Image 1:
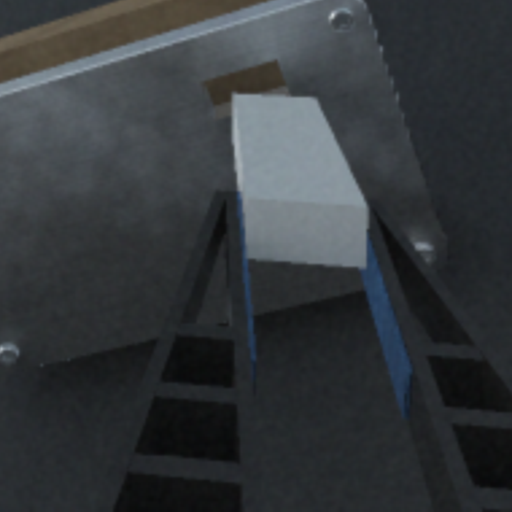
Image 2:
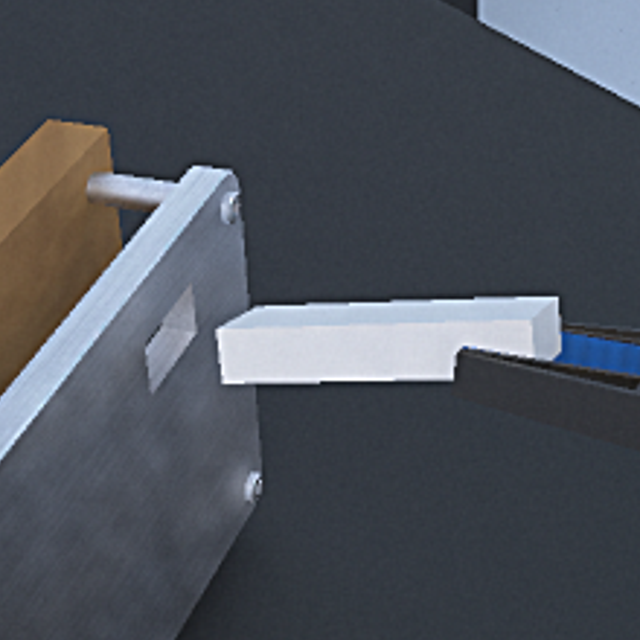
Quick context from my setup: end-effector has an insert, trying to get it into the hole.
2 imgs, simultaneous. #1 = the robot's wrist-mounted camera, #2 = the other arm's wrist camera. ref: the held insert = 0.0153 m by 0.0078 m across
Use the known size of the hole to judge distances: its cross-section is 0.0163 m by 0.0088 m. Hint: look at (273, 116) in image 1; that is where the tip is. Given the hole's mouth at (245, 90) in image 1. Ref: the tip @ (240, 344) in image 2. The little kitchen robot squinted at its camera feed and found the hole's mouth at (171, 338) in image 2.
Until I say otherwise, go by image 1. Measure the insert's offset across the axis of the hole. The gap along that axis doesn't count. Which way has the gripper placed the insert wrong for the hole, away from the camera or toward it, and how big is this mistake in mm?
Away from the camera, 1.4 mm.

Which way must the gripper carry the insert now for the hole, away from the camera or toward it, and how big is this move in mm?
Toward the camera, 1.4 mm.

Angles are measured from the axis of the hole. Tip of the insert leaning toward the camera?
No

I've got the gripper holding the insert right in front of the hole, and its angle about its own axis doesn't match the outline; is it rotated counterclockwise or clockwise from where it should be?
It's rotated 20° clockwise from where it should be.

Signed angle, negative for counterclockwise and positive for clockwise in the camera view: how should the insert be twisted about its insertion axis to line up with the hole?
-20°

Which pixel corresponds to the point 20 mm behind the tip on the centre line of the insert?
(285, 157)

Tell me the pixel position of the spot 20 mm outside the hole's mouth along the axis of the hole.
(251, 145)

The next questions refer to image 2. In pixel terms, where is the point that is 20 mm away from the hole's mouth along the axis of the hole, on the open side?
(303, 361)

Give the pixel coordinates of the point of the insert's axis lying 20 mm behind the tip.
(372, 340)

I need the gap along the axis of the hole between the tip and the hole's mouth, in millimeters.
8.6

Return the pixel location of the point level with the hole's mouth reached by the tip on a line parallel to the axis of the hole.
(185, 334)

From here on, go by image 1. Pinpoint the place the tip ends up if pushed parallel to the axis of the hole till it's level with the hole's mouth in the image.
(269, 94)

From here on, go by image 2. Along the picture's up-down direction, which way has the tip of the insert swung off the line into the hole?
Downward

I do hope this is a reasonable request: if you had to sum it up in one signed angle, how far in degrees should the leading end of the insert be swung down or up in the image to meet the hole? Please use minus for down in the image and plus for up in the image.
+10°

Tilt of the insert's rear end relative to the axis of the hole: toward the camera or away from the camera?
toward
